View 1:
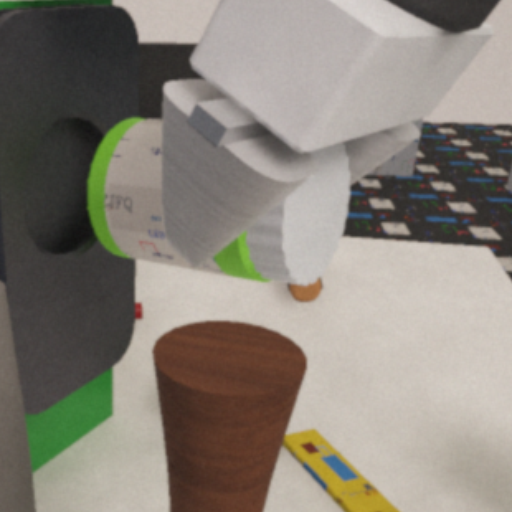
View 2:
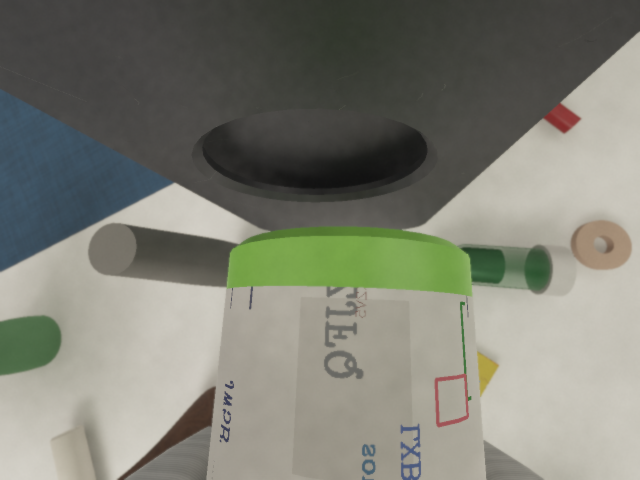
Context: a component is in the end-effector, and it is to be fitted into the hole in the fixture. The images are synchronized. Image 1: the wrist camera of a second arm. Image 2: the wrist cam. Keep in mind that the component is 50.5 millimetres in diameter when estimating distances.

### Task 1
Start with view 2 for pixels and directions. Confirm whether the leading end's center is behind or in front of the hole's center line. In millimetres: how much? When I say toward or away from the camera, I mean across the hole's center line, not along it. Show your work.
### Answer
View 2: leading end at [346, 253], hole at [315, 172]
View 1: leading end at [128, 188], hole at [74, 188]
Let g be the gap along the axis, d the offset away from view 2's camera, and s the offset to the right in view 2
s ≈ 7.1 mm
In view 2 it looks 18.0 mm out along the axis: 0.94 g + 0.34 d - 0.02 s = 18.0
In view 1 it looks -4.5 mm across the axis (down is positive): 0.96 d - 0.27 s = -4.5
Solving: g = 20.3 mm, d = -2.7 mm
Answer: In front, 2.7 mm
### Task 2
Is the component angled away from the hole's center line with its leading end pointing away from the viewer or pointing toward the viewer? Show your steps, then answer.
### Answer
If it were straight, the component would be seen about 85° from end-on
It's seen about 79° from end-on
Its tail end leans 85 - 79 = 6° toward the viewer, so its leading end points away from the viewer
Answer: Away
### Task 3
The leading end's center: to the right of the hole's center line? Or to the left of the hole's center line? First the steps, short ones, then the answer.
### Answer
Leading end at [346, 253], hole at [315, 172]
Gap along the axis ≈ 20.3 mm
Pushed straight in, it lands at [345, 168]
Its miss has a component of 29.5 px to the right
Scale that way ≈ 4.14 px/mm
Offset = 29.5 / 4.14 = 7.1 mm
Answer: Right
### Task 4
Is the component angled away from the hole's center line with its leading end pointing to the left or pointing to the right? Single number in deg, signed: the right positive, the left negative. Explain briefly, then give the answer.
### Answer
Leading end at [346, 253]
30 mm back along its center line: [343, 397]
If it were straight, that would be at [347, 393]
The difference has a component of 5.0 px to the left
At about 4.77 px/mm, that's 5.0 / 4.77 = 1.0 mm
Its tail end leans asin(1.0 / 30) = 2° that way, so its leading end points to the right
Answer: 2
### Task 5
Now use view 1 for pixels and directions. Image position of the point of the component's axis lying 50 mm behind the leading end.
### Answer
[247, 201]
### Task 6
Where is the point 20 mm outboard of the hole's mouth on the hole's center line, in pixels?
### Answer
[116, 198]
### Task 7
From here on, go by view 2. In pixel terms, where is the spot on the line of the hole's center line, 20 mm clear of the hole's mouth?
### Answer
[315, 253]
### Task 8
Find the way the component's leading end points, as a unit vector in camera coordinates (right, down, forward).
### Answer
[0.04, -0.97, 0.22]
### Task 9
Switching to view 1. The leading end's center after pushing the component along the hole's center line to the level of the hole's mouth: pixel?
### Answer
[87, 179]
